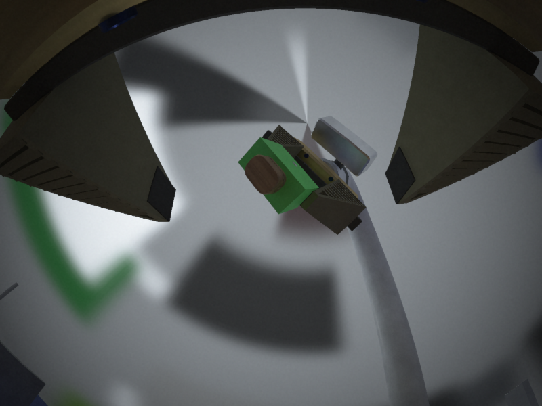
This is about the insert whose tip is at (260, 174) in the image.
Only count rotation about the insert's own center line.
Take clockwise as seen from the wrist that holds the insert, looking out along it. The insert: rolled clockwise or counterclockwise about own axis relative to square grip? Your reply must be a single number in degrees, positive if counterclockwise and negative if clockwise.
5
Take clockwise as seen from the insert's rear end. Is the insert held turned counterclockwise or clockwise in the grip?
counterclockwise
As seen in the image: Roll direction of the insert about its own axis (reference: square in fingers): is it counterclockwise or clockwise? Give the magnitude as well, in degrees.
5° clockwise
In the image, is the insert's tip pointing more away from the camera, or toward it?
toward
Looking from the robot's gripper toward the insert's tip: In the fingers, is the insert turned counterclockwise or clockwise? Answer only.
counterclockwise
